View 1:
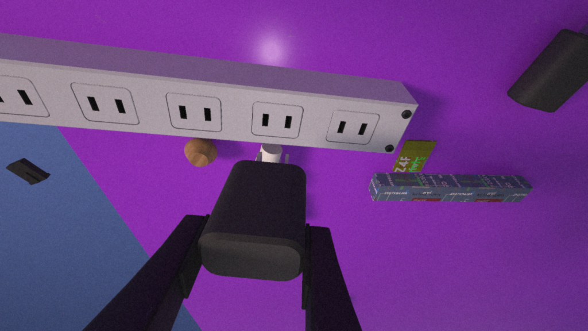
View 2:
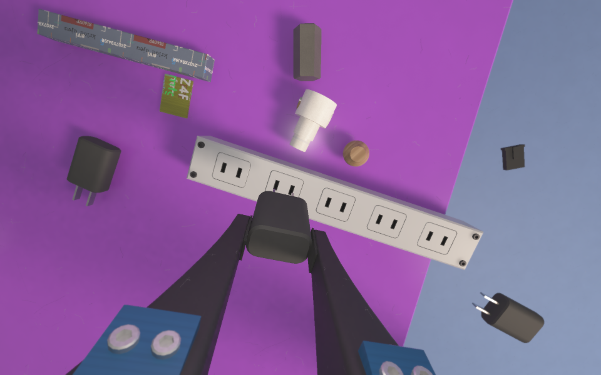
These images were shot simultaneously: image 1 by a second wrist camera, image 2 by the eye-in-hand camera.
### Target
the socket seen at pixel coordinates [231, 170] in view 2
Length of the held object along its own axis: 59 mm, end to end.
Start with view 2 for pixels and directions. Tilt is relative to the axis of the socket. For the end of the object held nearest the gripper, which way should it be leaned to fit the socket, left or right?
left

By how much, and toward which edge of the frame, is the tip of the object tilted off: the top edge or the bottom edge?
12.2° toward the top edge

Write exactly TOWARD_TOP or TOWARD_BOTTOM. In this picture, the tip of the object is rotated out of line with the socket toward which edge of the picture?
TOWARD_TOP

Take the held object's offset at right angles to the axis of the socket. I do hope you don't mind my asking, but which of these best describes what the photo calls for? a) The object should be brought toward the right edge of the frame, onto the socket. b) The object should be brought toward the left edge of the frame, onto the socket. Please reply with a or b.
b

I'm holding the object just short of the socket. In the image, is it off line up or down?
down
